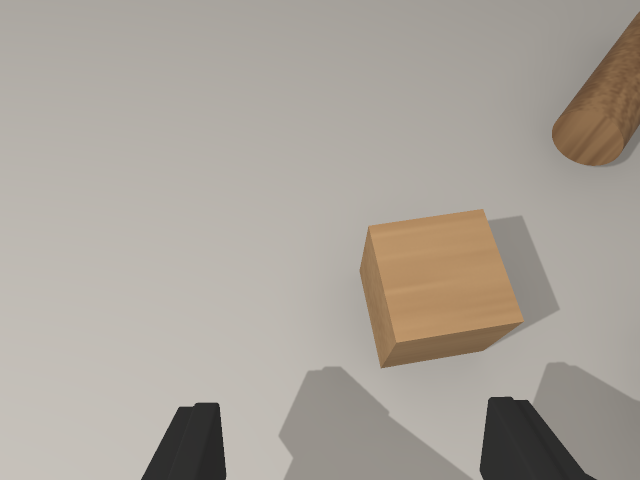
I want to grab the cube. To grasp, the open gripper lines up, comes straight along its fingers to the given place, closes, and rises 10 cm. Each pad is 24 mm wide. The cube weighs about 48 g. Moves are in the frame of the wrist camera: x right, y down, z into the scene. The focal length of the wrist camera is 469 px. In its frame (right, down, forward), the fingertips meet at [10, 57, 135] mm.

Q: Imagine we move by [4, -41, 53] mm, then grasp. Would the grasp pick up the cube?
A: No.
